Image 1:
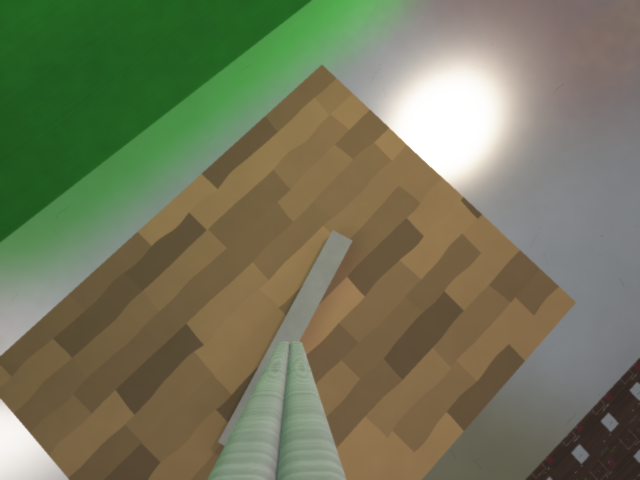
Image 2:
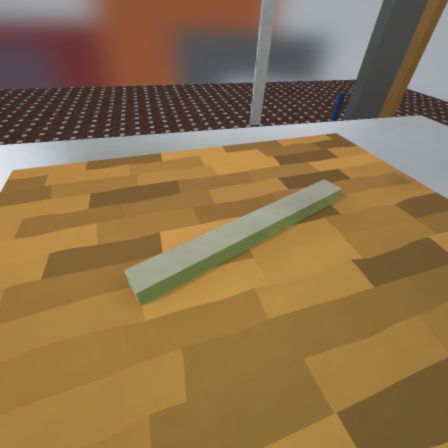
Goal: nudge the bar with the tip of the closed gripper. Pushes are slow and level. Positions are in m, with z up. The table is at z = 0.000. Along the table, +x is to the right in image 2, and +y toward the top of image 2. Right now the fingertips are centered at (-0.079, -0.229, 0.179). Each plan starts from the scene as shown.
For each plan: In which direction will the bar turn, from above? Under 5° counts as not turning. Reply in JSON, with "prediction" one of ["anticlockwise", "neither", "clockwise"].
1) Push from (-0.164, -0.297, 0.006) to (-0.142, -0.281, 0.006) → {"prediction": "neither"}
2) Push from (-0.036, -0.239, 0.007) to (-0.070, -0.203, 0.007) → {"prediction": "anticlockwise"}
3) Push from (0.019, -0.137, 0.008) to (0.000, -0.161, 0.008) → {"prediction": "neither"}
